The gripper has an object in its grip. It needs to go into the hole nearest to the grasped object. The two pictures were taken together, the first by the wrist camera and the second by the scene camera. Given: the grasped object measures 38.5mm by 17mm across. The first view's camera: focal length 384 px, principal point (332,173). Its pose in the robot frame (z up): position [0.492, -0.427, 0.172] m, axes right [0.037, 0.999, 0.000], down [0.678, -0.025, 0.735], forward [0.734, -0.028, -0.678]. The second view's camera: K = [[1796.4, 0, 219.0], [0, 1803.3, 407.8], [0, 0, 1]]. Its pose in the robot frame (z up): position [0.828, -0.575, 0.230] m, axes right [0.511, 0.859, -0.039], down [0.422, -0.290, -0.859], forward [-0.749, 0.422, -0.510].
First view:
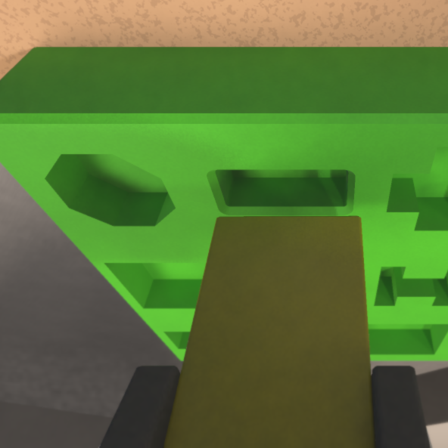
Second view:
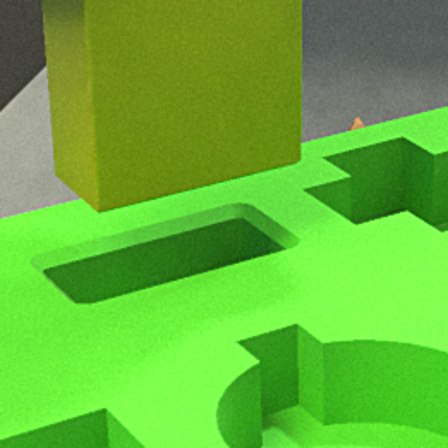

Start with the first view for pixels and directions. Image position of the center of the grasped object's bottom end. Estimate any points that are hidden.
(291,231)
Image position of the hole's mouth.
(283,194)
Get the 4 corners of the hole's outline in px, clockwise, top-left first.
(212,174), (348,174), (347,211), (225,211)
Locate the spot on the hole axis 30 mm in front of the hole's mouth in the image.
(273,285)
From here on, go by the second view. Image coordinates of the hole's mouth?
(165,250)
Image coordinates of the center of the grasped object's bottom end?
(178,170)
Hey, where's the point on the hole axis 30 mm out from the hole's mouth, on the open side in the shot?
(155,83)
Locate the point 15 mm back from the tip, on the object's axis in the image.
(176,86)
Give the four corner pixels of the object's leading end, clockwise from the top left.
(59,178), (252,131), (297,163), (99,213)
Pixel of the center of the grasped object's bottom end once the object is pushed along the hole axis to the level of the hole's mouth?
(183,245)
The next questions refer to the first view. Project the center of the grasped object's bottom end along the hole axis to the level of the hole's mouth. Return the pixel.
(294,193)
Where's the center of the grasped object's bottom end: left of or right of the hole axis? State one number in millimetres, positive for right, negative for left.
3.3
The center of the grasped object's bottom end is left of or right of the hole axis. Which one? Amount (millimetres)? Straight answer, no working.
3.3 mm right
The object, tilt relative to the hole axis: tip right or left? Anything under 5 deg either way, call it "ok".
ok
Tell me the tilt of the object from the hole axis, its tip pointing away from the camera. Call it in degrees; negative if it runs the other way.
-2
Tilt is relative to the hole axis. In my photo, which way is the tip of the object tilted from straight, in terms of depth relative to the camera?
Toward the camera
